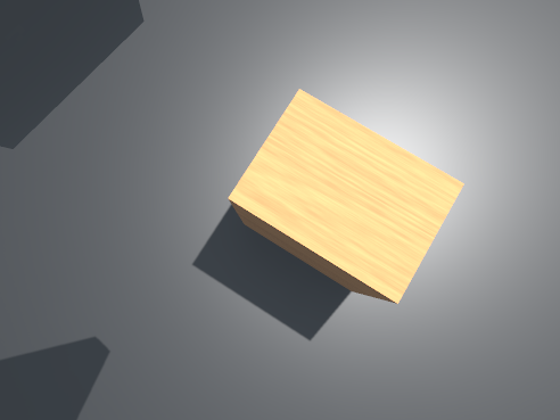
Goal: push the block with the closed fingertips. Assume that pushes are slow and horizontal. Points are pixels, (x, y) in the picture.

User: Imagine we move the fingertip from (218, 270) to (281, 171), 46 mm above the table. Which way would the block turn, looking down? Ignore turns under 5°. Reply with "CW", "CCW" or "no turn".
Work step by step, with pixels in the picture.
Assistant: In the picture, it goes mostly up.
The center of mass is at (330, 208).
The push's line passes left of the center of mass.
Pushing up, left of the center of mass, turns it clockwise.
Answer: CW
